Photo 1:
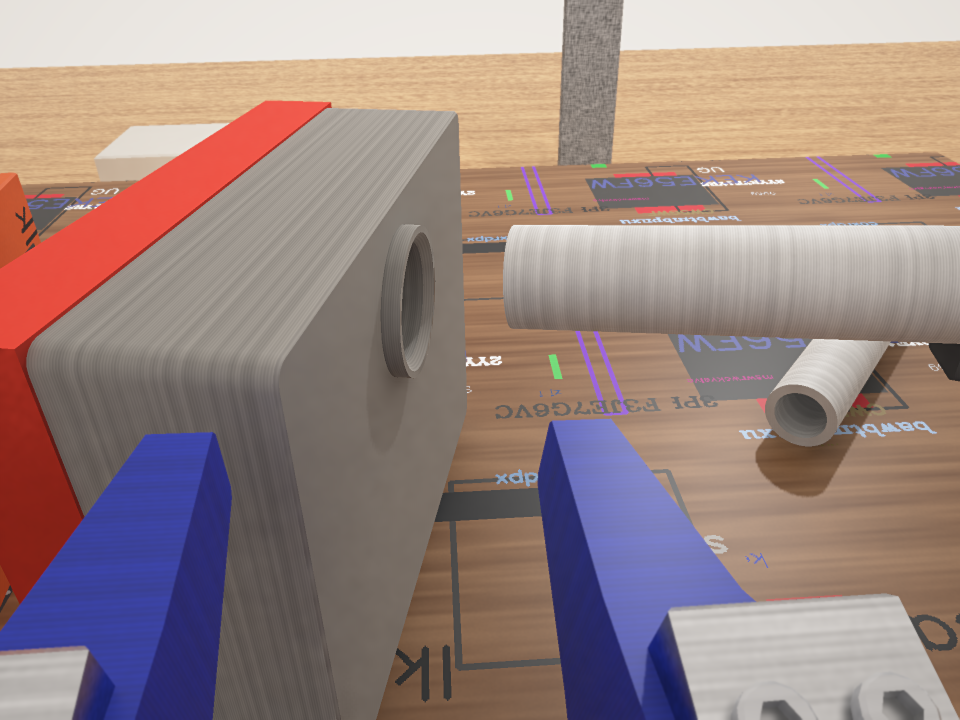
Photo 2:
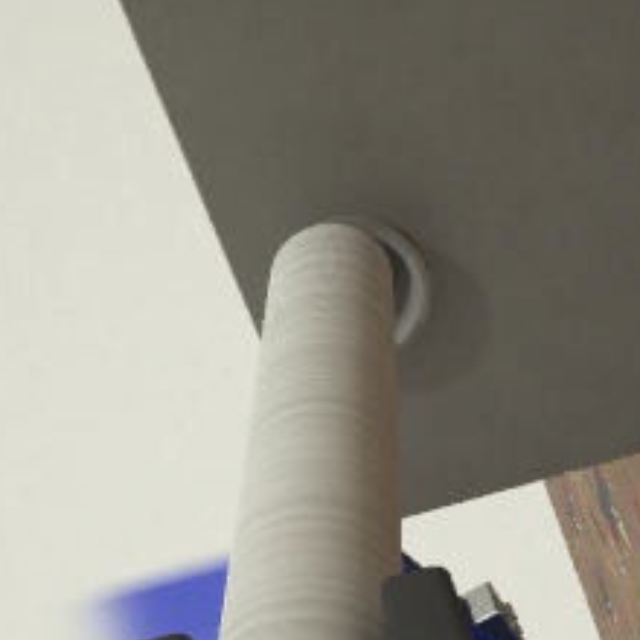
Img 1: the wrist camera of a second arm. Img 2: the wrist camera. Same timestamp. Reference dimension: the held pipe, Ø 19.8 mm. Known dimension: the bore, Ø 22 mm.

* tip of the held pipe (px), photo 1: (513, 277)
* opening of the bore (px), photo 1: (419, 302)
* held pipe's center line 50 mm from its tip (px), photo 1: (791, 282)
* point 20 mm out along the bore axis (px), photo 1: (527, 309)
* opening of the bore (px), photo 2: (352, 298)
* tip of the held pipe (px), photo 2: (331, 282)
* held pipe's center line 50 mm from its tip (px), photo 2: (320, 483)
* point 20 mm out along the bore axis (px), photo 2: (357, 350)
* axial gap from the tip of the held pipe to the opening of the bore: 16 mm
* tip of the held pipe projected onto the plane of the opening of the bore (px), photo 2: (329, 243)
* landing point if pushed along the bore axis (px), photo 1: (431, 272)
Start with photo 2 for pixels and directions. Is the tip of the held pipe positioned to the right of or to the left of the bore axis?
left
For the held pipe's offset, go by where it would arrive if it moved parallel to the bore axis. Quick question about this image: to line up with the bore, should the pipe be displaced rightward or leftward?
It should be displaced rightward.
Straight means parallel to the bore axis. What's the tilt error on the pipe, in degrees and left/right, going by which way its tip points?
3° right
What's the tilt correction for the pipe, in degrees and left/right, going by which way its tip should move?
3° left
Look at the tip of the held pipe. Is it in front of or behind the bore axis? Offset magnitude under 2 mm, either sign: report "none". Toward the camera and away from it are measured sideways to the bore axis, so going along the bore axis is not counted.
in front
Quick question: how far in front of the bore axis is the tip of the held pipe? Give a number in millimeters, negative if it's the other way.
10
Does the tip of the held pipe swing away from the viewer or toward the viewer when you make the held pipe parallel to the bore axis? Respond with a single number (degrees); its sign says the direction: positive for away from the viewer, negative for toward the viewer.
5
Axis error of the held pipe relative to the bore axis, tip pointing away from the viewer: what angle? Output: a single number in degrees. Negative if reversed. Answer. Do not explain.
-5
